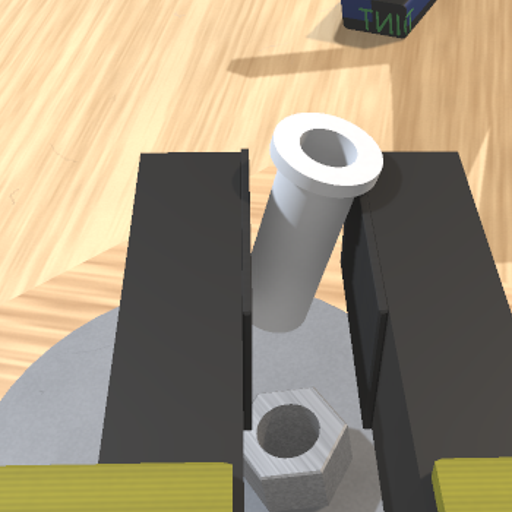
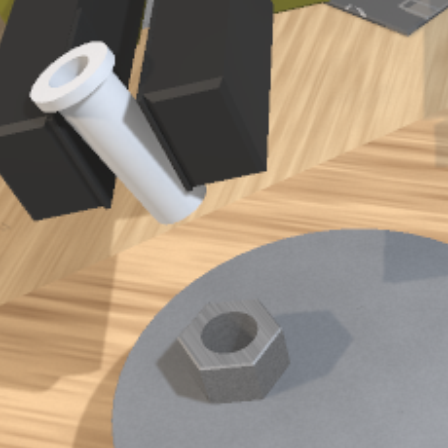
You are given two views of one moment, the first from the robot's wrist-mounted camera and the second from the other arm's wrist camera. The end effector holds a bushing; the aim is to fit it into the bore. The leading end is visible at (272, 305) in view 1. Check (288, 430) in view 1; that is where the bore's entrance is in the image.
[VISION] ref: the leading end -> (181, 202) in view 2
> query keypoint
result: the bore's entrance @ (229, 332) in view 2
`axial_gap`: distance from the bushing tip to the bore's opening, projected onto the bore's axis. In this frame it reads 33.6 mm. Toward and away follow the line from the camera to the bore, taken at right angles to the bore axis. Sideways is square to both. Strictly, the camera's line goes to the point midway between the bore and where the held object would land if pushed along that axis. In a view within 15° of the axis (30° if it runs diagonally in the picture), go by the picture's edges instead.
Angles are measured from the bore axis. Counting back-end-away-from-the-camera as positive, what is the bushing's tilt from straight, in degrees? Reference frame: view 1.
-4 degrees
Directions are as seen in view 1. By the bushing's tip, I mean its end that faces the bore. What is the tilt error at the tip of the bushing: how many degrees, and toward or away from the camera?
4° away from the camera
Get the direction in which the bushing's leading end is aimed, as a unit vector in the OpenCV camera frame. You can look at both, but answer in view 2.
[0.40, 0.63, 0.67]
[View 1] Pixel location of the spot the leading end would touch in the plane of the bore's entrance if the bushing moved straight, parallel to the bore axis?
(300, 433)
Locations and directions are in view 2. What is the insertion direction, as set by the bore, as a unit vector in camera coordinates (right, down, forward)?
[0.03, 0.70, 0.71]
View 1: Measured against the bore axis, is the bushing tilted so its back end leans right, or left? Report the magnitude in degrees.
22° right
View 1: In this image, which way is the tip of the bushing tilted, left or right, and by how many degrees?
Left, 22 degrees
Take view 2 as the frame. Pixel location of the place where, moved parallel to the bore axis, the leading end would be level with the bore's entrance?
(219, 329)
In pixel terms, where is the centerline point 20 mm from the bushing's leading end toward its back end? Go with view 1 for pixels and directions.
(307, 207)
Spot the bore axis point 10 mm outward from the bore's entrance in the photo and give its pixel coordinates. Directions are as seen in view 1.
(280, 396)
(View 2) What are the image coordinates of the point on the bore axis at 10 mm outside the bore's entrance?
(219, 297)
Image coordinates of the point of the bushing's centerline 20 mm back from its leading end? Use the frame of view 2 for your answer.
(109, 119)
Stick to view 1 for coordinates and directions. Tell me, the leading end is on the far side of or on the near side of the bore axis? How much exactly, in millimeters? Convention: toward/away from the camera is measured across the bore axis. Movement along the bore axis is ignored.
1 mm to the near side
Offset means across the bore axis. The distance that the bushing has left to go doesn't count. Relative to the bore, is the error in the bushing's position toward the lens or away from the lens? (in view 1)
Toward the lens
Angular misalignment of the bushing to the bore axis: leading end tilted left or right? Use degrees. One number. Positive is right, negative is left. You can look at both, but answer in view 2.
21
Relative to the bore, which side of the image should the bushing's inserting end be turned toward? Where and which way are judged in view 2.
Left
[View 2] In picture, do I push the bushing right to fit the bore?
Yes
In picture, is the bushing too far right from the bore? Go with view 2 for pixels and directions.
No
